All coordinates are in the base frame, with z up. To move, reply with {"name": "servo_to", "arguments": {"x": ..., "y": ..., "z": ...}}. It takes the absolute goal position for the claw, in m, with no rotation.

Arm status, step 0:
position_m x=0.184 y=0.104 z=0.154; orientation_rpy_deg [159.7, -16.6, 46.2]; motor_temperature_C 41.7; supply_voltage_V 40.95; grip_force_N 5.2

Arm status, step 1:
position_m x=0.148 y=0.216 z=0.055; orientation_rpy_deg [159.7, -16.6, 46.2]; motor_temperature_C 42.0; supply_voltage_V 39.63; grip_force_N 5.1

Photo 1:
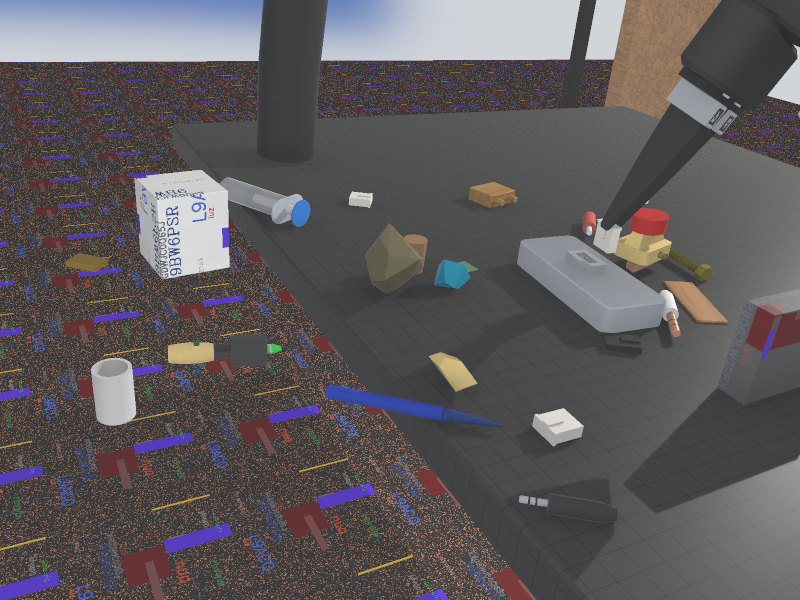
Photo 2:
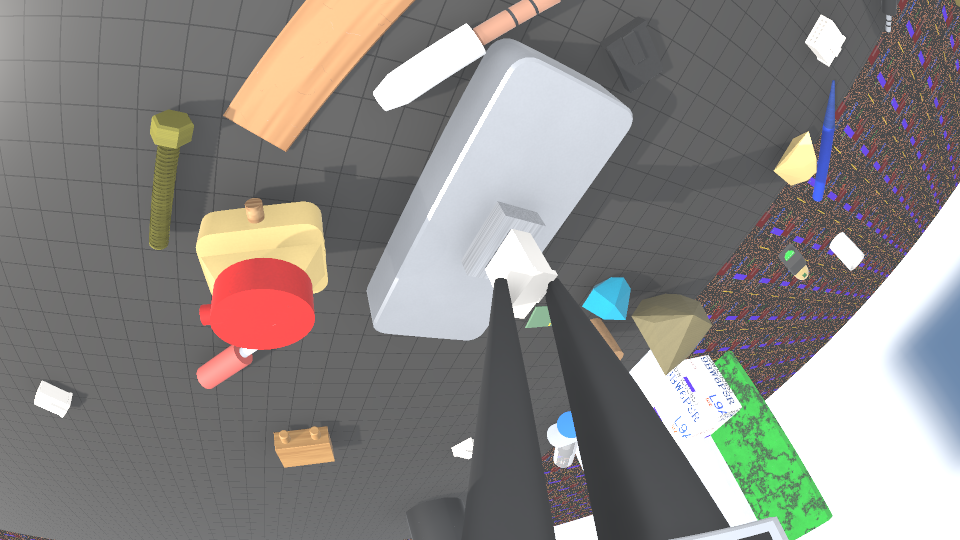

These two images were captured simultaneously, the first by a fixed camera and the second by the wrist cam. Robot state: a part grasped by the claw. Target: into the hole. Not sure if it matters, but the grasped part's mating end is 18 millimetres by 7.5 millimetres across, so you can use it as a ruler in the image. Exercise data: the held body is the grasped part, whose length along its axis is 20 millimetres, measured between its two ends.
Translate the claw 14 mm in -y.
{"name": "servo_to", "arguments": {"x": 0.148, "y": 0.202, "z": 0.055}}
